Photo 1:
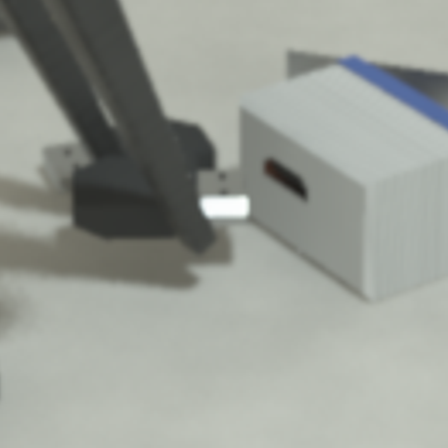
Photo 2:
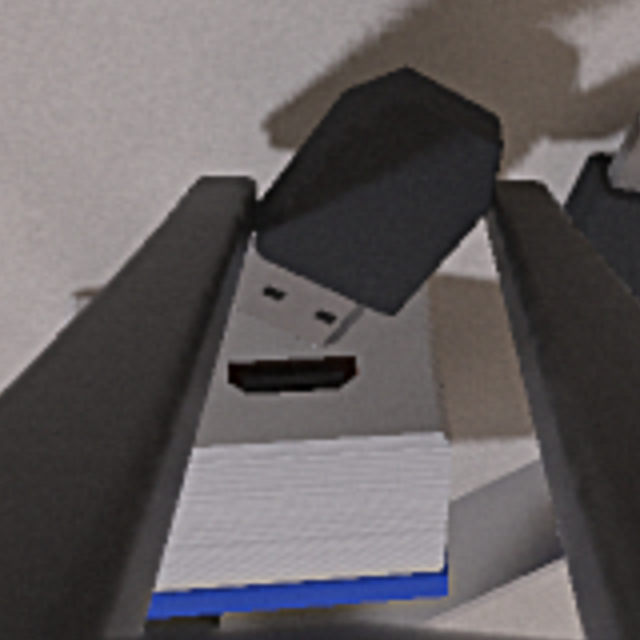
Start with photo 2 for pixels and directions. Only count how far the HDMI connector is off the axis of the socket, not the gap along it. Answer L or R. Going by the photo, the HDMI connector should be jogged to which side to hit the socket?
R
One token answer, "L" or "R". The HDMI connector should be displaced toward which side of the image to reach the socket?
R
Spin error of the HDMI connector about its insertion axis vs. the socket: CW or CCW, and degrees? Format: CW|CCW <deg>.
CW 5
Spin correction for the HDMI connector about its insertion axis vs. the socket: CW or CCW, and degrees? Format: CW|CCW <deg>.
CCW 5
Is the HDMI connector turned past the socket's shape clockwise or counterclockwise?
clockwise
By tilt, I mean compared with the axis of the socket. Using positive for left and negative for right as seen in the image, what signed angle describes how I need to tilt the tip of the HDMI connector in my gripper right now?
-32°
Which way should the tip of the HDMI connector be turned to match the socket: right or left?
Right
